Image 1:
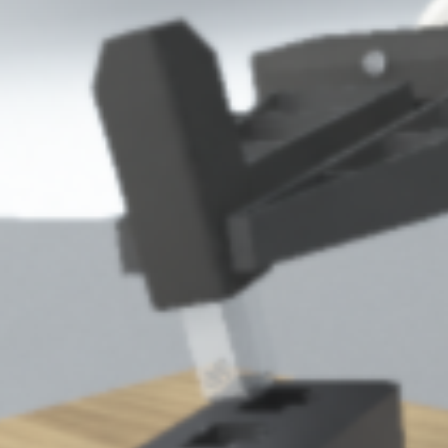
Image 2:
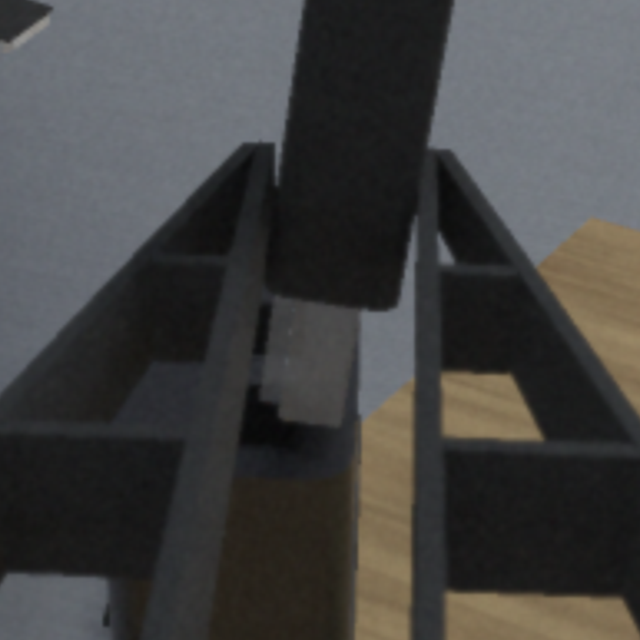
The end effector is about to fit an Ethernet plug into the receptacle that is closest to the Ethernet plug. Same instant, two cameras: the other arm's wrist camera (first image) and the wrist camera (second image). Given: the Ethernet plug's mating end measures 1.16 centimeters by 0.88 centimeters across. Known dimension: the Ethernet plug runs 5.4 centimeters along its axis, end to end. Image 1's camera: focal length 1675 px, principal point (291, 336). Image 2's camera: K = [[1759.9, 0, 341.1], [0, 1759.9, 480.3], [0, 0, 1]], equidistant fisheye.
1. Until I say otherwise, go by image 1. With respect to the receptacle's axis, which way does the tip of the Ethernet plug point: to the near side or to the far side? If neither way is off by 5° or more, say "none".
none
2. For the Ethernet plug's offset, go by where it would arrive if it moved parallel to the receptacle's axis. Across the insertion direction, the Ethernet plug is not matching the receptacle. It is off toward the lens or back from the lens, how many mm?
Back from the lens, 2.1 mm.
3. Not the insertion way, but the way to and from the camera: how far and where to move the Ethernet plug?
2.1 mm closer to the camera
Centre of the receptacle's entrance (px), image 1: (274, 400)
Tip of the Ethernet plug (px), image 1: (240, 385)
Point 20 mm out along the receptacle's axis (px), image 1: (259, 267)
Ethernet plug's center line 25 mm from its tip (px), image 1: (197, 225)
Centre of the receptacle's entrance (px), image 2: (263, 415)
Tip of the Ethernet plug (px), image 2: (311, 398)
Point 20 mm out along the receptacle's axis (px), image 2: (262, 250)
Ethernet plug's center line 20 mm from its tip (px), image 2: (339, 228)
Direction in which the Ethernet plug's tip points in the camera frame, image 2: [-0.15, 0.85, 0.50]
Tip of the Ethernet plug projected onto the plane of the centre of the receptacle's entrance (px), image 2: (311, 416)
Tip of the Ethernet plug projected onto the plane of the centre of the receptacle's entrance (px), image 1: (242, 400)
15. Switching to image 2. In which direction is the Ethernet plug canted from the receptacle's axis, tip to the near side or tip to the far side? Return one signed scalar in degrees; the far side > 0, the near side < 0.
-4
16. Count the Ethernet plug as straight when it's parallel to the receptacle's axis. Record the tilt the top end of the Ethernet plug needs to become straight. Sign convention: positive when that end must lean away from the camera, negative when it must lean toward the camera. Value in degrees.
-4°
